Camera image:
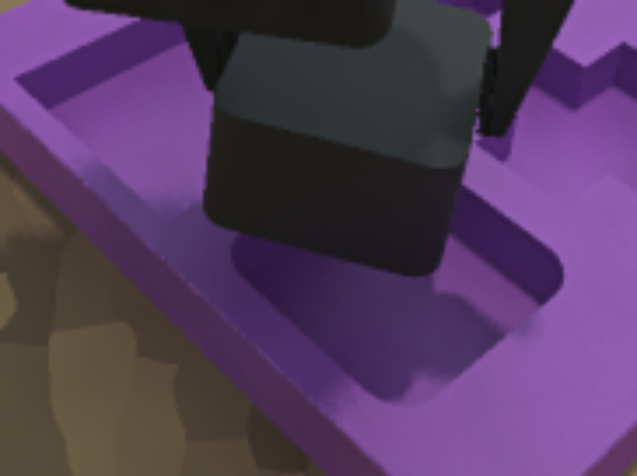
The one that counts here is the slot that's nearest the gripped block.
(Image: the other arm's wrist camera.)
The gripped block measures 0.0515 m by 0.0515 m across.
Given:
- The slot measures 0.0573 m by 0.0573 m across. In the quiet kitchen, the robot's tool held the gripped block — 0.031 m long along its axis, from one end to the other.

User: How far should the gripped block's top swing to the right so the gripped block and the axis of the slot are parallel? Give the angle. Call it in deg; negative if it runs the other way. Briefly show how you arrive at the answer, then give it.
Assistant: Leading end at (341, 167)
30 mm back along its center line: (360, 64)
If it were straight, that would be at (351, 62)
The difference has a component of 8.9 px to the right
At about 4.8 px/mm, that's 8.9 / 4.8 = 1.9 mm
Its top leans asin(1.9 / 30) = 4° that way, so its leading end points to the left
Answer: -4
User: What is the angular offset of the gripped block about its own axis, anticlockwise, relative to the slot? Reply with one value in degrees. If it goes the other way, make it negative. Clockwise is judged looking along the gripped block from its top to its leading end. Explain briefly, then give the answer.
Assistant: Across its leading end, its midline runs from (229, 138) to (454, 196)
Matched to the slot, that would run from (264, 102) to (425, 238)
So it's rolled about 34° anticlockwise
Answer: 34
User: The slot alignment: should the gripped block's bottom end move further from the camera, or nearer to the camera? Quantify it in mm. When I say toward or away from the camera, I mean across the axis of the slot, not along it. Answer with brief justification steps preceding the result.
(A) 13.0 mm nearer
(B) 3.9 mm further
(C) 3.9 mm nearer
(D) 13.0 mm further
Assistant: Leading end at (341, 167), slot at (398, 260)
Gap along the axis ≈ 12.9 mm
Pushed straight in, it lands at (336, 208)
Its miss has a component of 43.9 px further from the camera
Scale that way ≈ 3.37 px/mm
Offset = 43.9 / 3.37 = 13.0 mm
Answer: A
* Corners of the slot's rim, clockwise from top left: (211, 249), (395, 133), (582, 272), (401, 423)
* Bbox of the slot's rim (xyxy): [211, 133, 582, 423]
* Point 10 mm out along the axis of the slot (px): (402, 228)
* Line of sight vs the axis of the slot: 43°
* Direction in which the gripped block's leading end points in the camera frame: [-0.14, 0.82, 0.55]
